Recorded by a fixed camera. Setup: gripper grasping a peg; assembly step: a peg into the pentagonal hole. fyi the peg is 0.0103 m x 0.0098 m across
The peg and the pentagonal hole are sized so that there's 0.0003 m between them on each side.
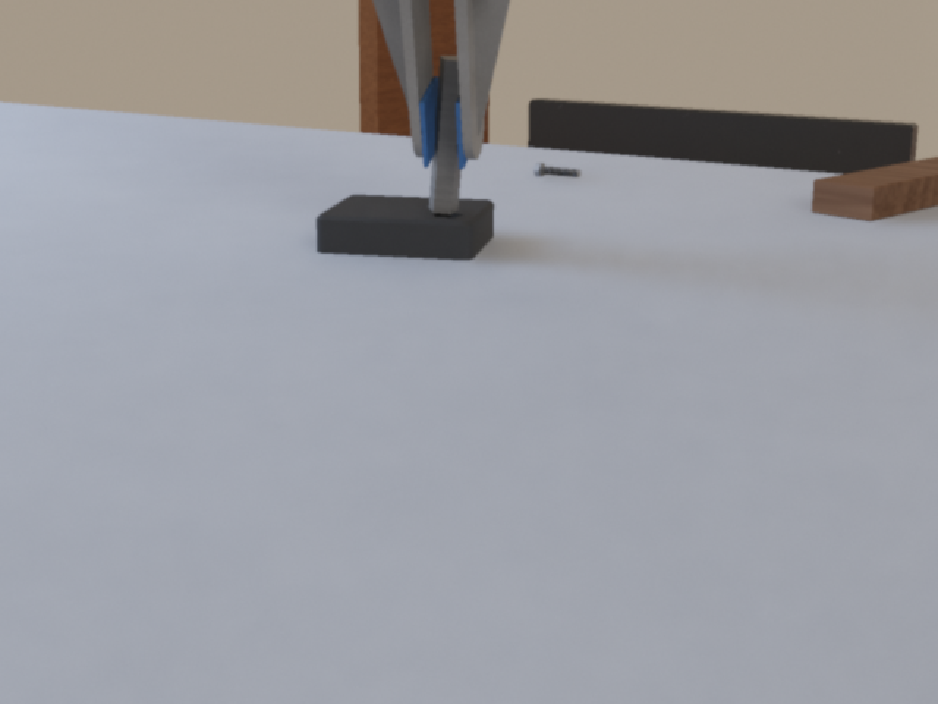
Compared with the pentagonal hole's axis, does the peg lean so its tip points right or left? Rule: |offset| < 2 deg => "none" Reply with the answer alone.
left
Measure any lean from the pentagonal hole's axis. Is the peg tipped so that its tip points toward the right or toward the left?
Its tip points toward the left.
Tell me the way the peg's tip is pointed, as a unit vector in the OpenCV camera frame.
[-0.08, 0.93, 0.36]
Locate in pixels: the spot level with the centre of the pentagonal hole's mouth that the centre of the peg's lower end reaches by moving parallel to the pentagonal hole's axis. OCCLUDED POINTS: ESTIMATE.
[443, 214]
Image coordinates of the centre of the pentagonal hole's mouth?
[447, 214]
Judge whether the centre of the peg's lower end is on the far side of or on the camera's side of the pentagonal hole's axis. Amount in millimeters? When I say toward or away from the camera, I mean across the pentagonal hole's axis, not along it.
Unclear from this view: somewhere between 10.0 mm to the camera's side and 3.0 mm to the far side. I'd look again from closer, or from another side.
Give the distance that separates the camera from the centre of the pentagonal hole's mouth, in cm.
49.4 cm
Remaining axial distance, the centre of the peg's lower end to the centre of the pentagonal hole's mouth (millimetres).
1.7 mm
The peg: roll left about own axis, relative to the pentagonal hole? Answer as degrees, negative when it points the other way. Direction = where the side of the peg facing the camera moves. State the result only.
-8.2
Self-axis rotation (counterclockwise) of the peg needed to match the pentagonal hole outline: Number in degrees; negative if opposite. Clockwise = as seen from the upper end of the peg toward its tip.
-8.2
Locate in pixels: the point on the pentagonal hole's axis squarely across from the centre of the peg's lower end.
[447, 210]
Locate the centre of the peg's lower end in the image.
[443, 209]
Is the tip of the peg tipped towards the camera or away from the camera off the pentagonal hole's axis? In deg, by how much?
5.0 deg away
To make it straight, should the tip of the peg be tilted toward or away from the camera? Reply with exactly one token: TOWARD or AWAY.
TOWARD
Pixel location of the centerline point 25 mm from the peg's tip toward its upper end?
[448, 139]
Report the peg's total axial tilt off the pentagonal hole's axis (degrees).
6.5
